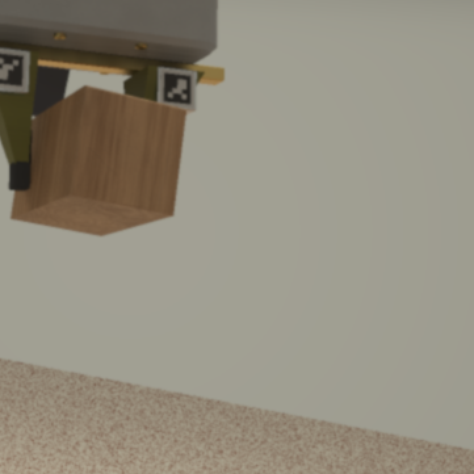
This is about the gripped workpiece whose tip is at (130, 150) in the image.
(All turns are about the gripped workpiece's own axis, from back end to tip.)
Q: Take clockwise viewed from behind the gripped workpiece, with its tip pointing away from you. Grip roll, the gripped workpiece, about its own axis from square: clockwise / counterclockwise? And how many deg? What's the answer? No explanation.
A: 7° counterclockwise

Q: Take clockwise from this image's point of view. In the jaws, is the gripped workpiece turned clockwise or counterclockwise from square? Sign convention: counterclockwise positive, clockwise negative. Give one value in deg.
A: -7
